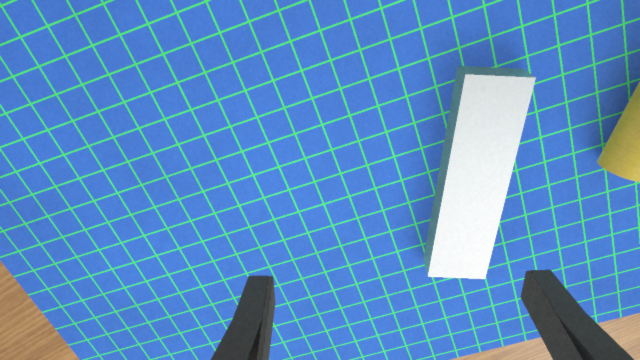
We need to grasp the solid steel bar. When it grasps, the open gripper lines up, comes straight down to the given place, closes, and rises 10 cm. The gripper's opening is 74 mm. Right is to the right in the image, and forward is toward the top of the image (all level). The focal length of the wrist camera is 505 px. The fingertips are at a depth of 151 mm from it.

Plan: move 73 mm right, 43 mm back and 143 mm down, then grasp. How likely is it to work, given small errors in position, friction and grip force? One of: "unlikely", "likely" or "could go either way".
likely
